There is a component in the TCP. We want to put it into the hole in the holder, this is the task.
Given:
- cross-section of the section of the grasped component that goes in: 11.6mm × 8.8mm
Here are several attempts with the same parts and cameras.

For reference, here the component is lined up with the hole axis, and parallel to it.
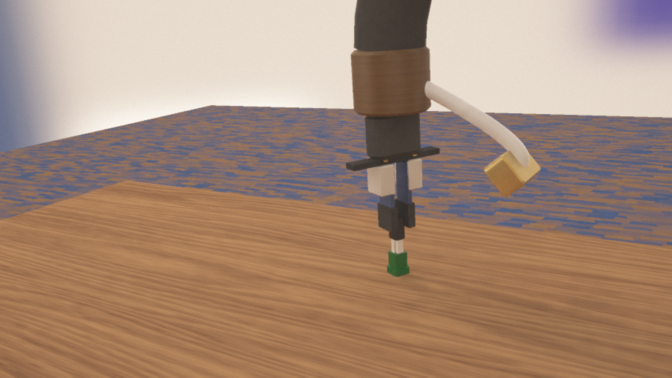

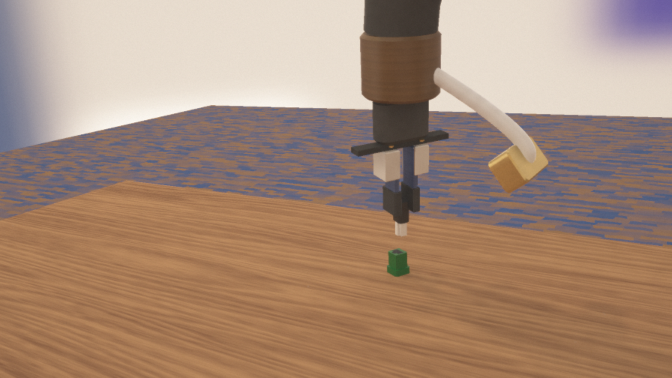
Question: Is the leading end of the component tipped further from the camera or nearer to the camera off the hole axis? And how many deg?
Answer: 6° further
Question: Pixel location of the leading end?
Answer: [401, 233]
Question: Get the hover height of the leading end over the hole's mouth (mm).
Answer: 16

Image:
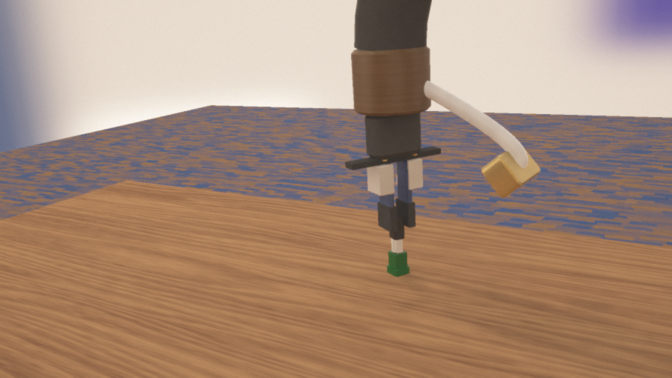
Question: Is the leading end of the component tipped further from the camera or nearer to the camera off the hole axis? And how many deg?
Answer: 0°
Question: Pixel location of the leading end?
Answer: [397, 251]
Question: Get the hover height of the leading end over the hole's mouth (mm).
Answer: 1

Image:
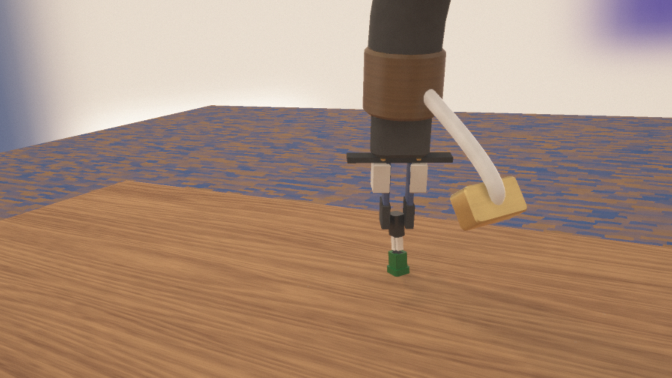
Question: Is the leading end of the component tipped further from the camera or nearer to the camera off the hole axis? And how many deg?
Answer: 0°
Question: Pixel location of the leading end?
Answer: [397, 248]
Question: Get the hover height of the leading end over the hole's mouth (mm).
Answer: 3

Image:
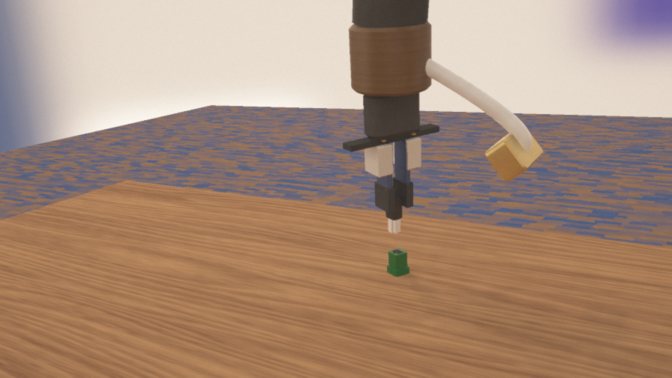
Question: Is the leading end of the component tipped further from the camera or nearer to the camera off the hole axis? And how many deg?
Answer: 5° further
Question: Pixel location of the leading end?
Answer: [394, 230]
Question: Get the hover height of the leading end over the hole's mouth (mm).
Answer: 24

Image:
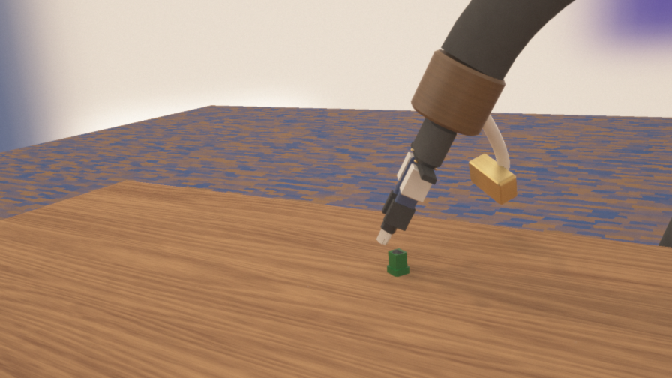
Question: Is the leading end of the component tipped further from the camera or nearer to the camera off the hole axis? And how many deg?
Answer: 5° further
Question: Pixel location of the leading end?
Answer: [381, 241]
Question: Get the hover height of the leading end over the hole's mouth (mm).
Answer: 3

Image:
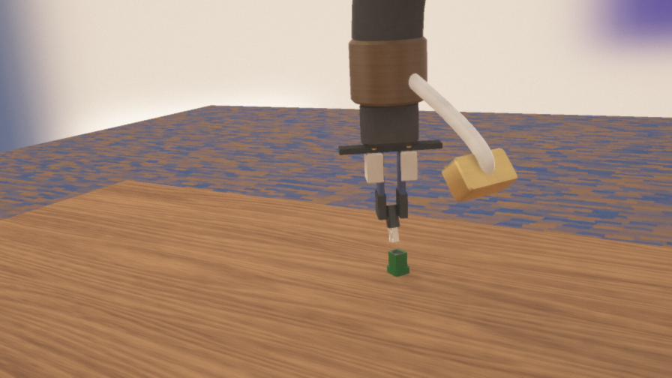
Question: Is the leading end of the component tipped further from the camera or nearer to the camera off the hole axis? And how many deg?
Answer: 13° nearer
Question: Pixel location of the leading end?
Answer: [395, 241]
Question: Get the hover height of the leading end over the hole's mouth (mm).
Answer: 10

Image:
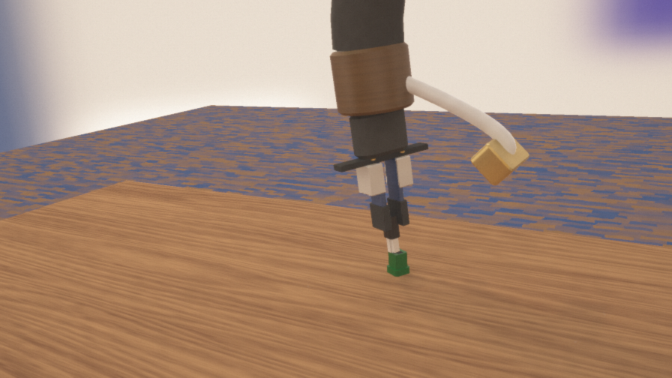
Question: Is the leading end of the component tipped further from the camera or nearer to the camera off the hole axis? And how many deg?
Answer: 1° nearer
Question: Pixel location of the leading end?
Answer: [393, 250]
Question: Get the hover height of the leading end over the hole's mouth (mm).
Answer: 3
